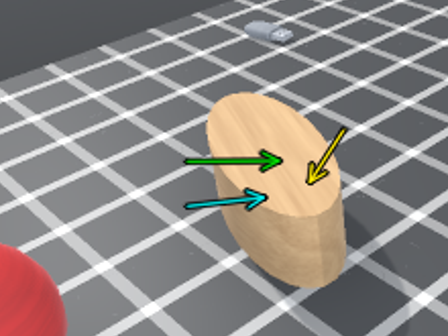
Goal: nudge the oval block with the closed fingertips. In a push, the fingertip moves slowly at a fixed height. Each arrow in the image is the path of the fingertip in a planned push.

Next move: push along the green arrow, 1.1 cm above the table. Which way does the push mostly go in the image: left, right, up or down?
right

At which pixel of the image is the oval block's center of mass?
(273, 180)

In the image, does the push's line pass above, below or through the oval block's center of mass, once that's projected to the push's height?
Above it

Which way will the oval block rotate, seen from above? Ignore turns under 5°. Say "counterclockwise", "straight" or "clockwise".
clockwise
